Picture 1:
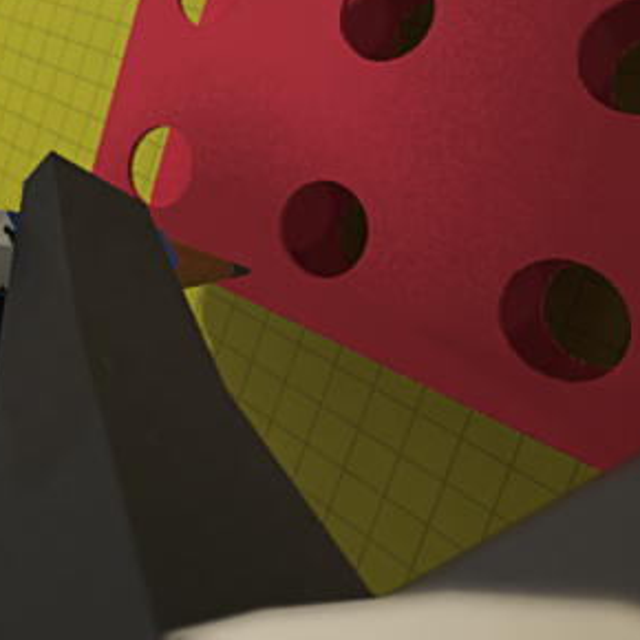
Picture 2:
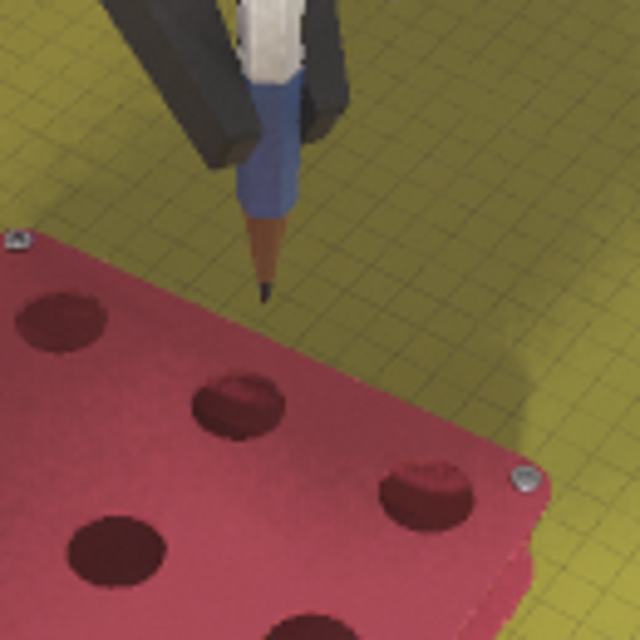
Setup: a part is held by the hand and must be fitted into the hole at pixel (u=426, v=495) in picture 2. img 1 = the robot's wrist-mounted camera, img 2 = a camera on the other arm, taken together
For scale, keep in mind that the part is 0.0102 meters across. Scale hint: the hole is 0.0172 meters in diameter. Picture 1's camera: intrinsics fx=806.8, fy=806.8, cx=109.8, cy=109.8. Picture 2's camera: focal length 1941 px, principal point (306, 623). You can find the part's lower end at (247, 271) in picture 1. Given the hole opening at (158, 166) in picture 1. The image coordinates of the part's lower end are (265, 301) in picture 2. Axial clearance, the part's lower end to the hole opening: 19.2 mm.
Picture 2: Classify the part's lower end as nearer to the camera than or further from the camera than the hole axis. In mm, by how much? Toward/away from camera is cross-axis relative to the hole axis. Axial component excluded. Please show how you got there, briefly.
Picture 2: leading end at (265, 301), hole at (426, 495)
Picture 1: leading end at (247, 271), hole at (158, 166)
Let g be the gap along the axis, d the offset away from picture 2's camera, and s the offset to the right in picture 2
s ≈ -30.6 mm
In picture 2 it looks 29.6 mm out along the axis: 0.65 g + 0.76 d + 0.05 s = 29.6
In picture 1 it looks -16.2 mm out along the axis: 0.63 g - 0.23 d + 0.74 s = -16.2
Solving: g = 19.2 mm, d = 24.5 mm
Answer: further, 24.5 mm

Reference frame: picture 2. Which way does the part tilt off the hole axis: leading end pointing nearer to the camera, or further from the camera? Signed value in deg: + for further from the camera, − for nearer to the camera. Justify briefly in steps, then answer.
Leading end at (265, 301)
50 mm back along its center line: (269, 73)
If it were straight, that would be at (270, 65)
The difference has a component of 8.5 px nearer to the camera
At about 4.21 px/mm, that's 8.5 / 4.21 = 2.0 mm
Its rear end leans asin(2.0 / 50) = 2° that way, so its leading end points further from the camera
Answer: 2
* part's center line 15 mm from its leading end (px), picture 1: (190, 267)
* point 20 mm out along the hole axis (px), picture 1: (92, 156)
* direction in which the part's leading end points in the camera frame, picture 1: [0.67, 0.18, 0.72]
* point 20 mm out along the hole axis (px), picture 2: (437, 417)
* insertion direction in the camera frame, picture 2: [-0.03, 0.59, 0.81]
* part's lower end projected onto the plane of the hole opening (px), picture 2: (263, 378)
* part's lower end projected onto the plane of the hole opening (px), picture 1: (307, 271)

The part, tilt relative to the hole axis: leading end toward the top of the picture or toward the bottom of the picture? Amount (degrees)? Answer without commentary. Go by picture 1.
down, 2 degrees
